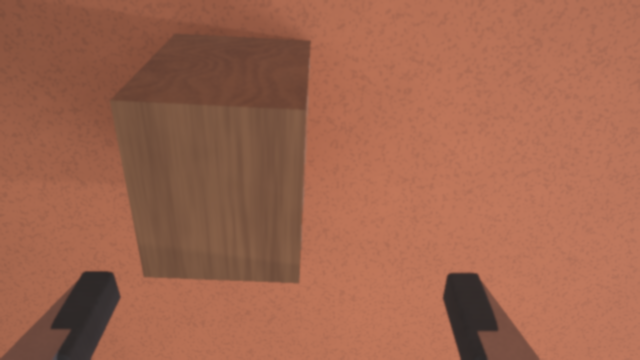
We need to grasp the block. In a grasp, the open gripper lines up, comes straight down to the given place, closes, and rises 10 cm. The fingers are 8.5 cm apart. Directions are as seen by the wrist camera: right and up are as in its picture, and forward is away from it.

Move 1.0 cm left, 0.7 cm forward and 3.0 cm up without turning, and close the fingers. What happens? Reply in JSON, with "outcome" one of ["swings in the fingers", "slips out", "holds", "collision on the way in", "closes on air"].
{"outcome": "holds"}
